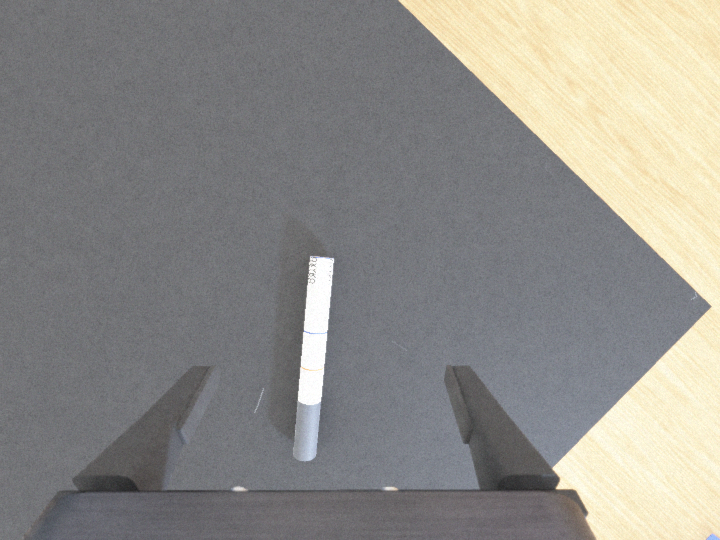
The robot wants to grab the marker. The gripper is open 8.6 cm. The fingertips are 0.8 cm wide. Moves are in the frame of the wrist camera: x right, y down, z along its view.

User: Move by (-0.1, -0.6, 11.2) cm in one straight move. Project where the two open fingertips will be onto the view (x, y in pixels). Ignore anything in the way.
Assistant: (285, 314) and (403, 314)

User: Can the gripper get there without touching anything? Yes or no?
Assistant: No

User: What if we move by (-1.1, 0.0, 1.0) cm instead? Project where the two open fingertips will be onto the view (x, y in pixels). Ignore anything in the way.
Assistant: (203, 364) and (412, 364)

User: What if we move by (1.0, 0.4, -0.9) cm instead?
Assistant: (235, 390) and (479, 390)

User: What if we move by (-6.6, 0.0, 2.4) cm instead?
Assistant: (97, 355) and (286, 354)

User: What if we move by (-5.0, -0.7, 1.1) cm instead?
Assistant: (108, 346) and (316, 346)

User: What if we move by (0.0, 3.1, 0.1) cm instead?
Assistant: (219, 452) and (444, 452)

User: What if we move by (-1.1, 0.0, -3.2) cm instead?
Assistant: (127, 409) and (436, 408)

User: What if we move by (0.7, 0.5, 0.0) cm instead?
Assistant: (235, 385) and (462, 385)

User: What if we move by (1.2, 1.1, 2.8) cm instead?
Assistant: (269, 376) and (453, 376)
